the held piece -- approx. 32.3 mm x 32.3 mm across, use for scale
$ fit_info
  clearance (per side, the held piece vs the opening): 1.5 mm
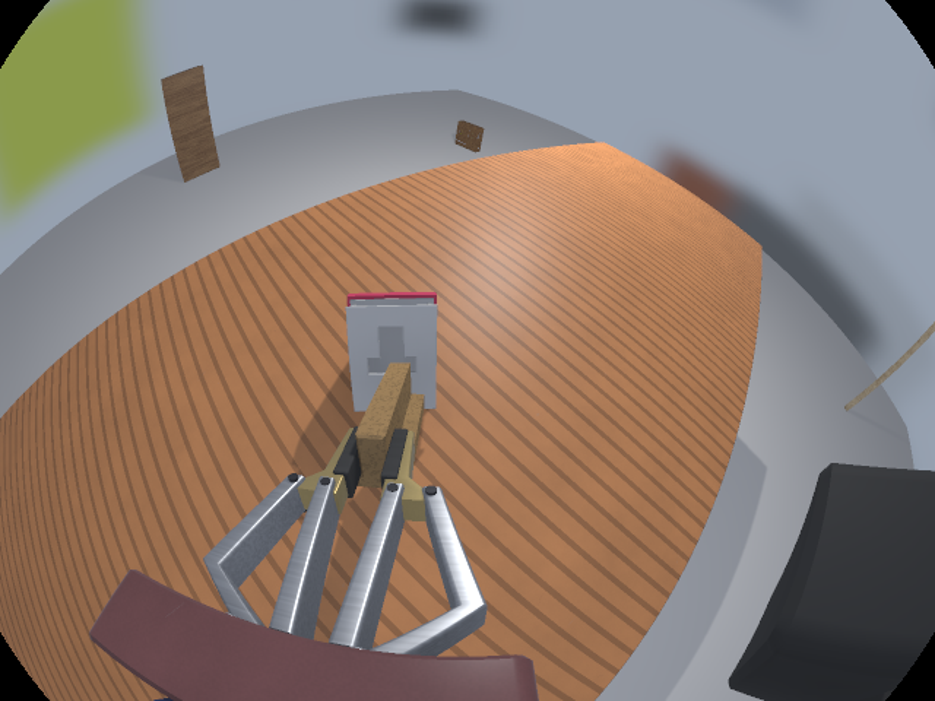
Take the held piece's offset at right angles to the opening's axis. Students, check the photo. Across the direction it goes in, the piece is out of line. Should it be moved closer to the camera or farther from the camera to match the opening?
Closer
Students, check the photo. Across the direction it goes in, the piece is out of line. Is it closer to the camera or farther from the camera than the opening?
Farther
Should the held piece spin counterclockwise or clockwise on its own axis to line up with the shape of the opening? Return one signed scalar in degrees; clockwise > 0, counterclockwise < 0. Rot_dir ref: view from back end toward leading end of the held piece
+1
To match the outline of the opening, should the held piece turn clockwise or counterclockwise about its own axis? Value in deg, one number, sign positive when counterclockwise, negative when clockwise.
-1
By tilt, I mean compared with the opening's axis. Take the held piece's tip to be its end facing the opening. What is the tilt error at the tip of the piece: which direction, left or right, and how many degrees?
Right, 10°
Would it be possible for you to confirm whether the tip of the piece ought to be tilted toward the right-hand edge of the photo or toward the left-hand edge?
It ought to be tilted toward the left-hand edge.
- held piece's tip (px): [401, 383]
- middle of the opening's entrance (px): [391, 351]
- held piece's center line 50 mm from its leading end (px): [388, 421]
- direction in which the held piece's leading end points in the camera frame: [-0.02, -0.34, 0.94]
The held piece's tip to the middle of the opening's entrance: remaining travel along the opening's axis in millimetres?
Unclear at this size: roughly 0 to 26 mm. A closer look would settle it.
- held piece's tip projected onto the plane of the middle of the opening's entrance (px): [400, 373]
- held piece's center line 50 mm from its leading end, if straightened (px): [403, 421]
